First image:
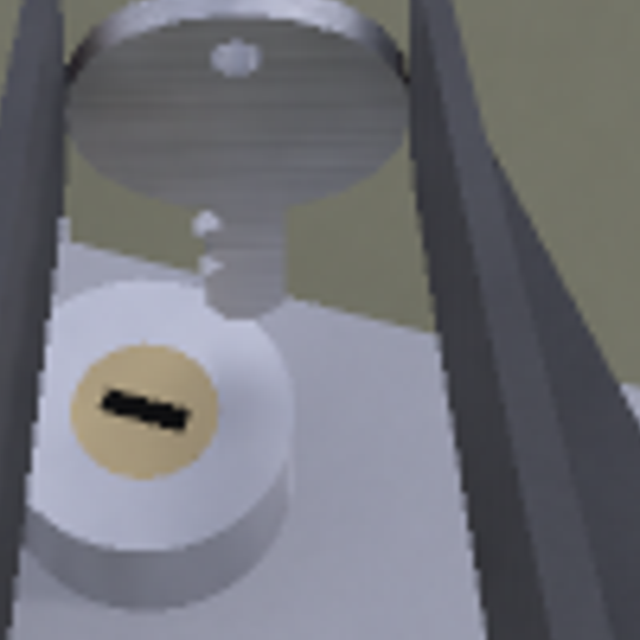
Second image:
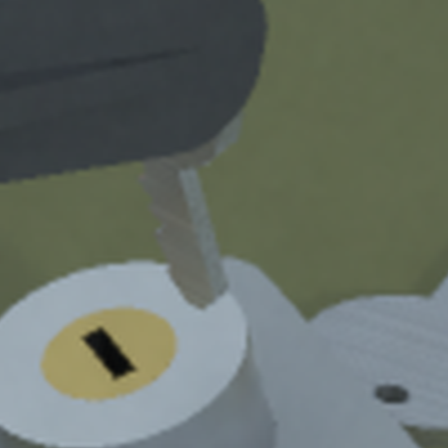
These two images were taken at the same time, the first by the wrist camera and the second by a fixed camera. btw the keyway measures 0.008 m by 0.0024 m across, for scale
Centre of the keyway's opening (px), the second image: (108, 353)
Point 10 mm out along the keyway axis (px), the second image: (86, 280)
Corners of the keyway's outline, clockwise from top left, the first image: (107, 387), (191, 410), (183, 433), (98, 410)
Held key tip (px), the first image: (241, 311)
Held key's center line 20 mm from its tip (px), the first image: (239, 192)
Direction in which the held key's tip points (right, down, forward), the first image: [0.03, 0.58, 0.81]
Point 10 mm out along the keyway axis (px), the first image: (141, 358)
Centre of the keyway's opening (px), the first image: (144, 410)
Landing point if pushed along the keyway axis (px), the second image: (216, 352)
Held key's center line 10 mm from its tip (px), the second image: (180, 224)
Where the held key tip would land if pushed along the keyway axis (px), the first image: (240, 347)

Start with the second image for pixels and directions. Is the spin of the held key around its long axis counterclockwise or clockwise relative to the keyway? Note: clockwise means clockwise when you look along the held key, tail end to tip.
Counterclockwise

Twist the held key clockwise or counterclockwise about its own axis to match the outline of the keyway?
Clockwise
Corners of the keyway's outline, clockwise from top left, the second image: (80, 337), (102, 327), (137, 370), (115, 380)

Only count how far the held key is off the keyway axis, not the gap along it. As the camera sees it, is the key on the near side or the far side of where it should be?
the near side

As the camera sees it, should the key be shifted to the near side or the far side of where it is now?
the far side
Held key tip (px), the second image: (202, 301)
